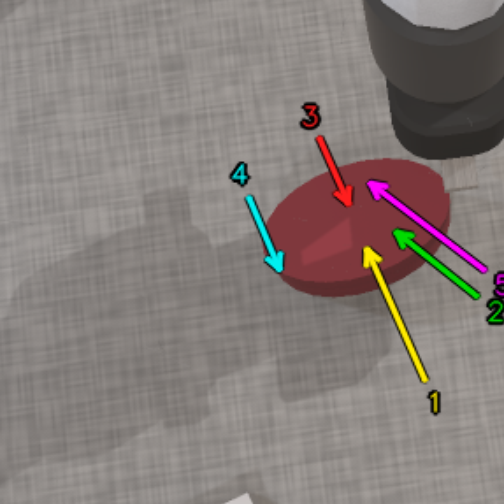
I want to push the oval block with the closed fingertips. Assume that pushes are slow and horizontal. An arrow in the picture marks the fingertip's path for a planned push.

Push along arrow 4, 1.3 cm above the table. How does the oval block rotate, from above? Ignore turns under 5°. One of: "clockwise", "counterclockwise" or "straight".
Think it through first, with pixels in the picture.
The push goes from (249, 198) to (279, 269).
In the picture, it goes mostly down.
The center of mass is at (359, 229).
The push's line passes left of the center of mass.
Pushing down, left of the center of mass, turns it counterclockwise.
Answer: counterclockwise
